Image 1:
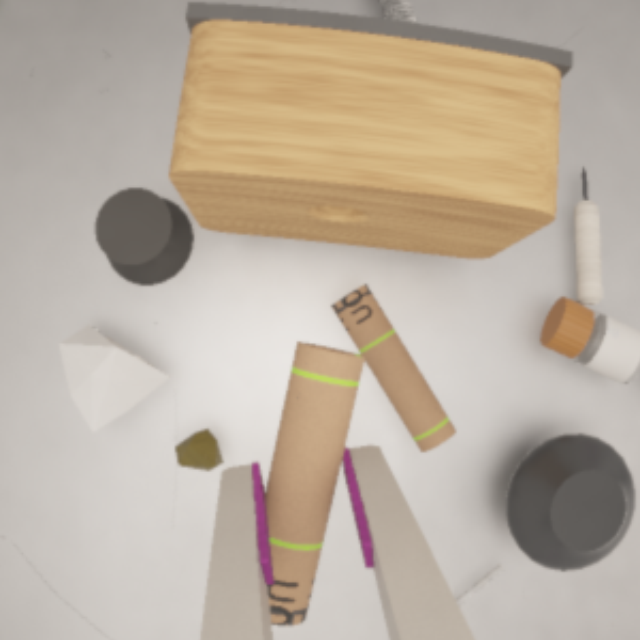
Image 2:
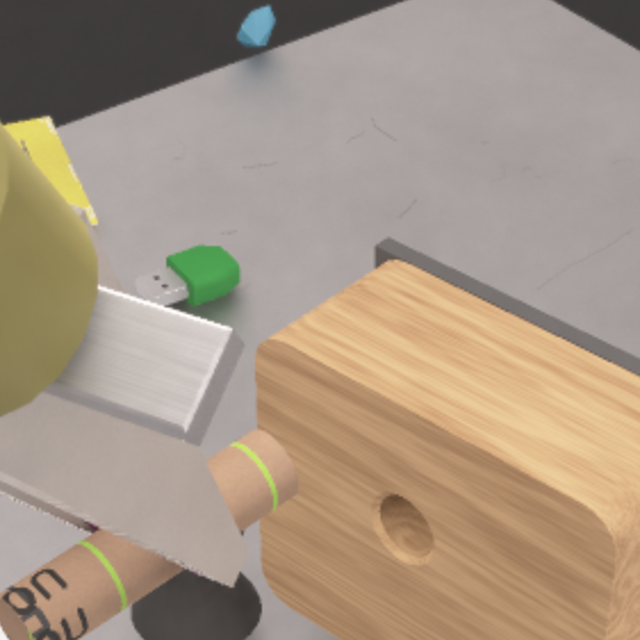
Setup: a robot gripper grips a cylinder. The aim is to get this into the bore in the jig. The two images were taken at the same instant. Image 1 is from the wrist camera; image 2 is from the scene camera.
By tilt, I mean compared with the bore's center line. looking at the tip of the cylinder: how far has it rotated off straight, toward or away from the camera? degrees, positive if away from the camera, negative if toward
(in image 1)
-6°
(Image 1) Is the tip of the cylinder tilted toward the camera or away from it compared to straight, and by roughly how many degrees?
Toward the camera, 6°
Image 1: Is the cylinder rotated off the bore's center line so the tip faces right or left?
right
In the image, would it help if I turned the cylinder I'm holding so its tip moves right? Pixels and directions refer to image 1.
No
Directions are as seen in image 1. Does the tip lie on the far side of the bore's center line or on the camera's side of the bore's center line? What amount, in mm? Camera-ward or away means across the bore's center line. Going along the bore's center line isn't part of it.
42 mm to the camera's side
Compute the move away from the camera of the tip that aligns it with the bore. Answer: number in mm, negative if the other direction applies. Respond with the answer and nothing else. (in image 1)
42
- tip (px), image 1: [331, 349]
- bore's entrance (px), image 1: [338, 214]
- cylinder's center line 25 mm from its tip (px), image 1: [306, 462]
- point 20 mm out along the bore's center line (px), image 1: [331, 286]
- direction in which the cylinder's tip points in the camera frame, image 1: [0.22, -0.97, -0.10]
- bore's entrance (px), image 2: [402, 529]
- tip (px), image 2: [273, 463]
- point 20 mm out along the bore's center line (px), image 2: [339, 576]
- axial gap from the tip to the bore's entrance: 38 mm
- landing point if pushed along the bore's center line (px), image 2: [406, 371]
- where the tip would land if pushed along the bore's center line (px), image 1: [348, 173]
